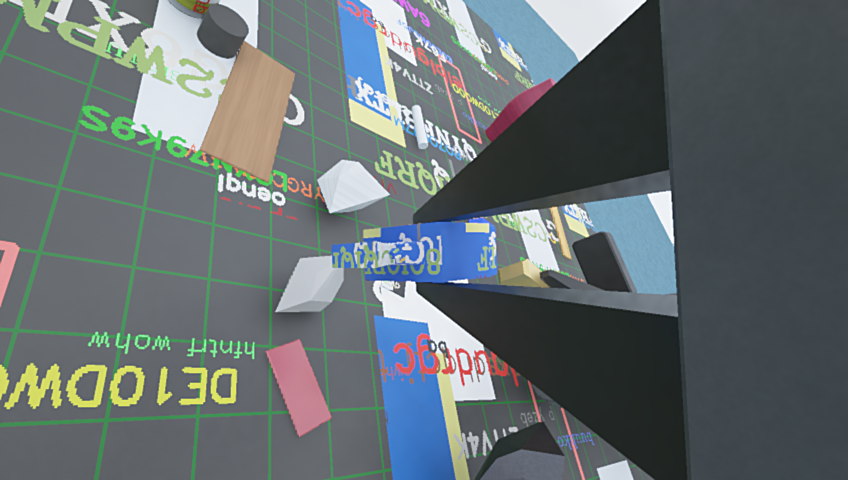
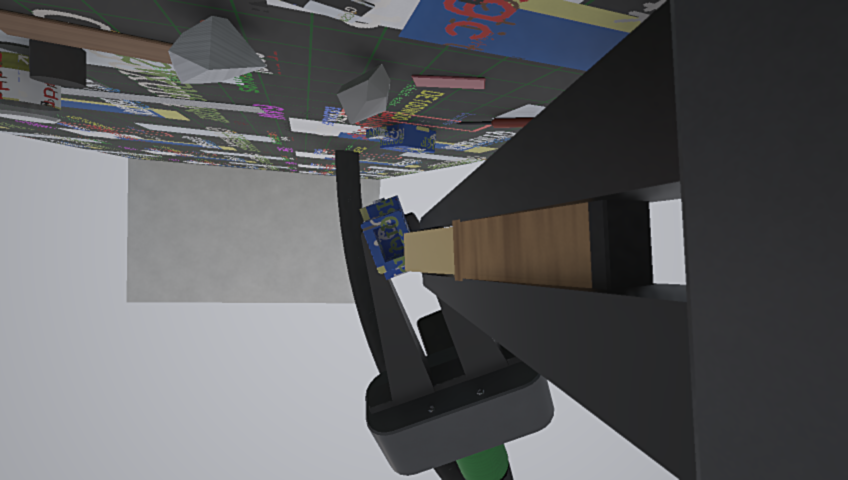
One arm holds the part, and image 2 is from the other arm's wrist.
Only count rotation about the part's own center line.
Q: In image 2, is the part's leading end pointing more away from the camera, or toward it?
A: toward
